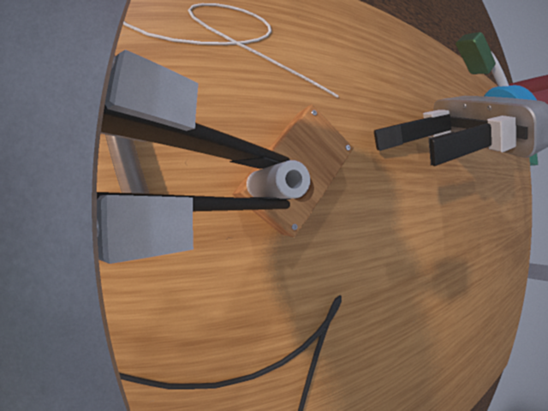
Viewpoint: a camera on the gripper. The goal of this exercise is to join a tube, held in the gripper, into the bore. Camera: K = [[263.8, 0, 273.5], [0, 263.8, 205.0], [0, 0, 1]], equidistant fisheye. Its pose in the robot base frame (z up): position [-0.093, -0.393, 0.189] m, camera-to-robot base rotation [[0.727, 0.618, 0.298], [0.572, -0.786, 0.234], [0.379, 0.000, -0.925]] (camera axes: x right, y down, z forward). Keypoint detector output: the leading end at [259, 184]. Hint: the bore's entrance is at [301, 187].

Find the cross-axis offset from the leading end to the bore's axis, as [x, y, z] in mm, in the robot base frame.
[27.5, 20.6, 0.0]
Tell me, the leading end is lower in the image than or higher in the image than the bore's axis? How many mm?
Higher, 6.8 mm
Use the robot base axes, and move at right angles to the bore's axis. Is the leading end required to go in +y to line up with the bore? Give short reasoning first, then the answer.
Move down in the image ≈ 6.8 mm, along [0.75, -0.66, 0.00]
Move away from the camera ≈ 33.7 mm, along [0.66, 0.75, 0.00]
y: 6.8 × -0.66 + 33.7 × 0.75 = 20.8 mm
=> Yes
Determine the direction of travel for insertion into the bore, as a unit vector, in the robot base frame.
[0.00, 0.00, -1.00]
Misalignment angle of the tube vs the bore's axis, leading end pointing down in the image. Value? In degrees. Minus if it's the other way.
-1
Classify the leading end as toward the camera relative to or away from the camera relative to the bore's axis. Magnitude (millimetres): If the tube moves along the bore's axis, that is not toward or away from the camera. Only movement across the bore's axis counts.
Toward, 33.7 mm
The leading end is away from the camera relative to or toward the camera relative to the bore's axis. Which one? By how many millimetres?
Toward, 33.7 mm
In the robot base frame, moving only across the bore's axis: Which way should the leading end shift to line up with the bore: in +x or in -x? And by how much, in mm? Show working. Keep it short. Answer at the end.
Move down in the image ≈ 6.8 mm, along [0.75, -0.66, 0.00]
Move away from the camera ≈ 33.7 mm, along [0.66, 0.75, 0.00]
x: 6.8 × 0.75 + 33.7 × 0.66 = 27.3 mm
=> +x, 27.3 mm
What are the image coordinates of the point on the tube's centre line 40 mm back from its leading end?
[286, 180]
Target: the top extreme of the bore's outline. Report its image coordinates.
[299, 173]
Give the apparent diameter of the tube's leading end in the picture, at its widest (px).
28 px
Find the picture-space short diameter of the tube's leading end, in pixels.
26 px
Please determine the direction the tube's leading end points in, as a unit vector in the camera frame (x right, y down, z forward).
[-0.38, -0.02, 0.93]
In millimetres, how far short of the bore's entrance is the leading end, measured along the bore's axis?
8.2 mm
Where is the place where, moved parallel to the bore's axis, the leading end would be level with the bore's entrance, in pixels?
[255, 185]
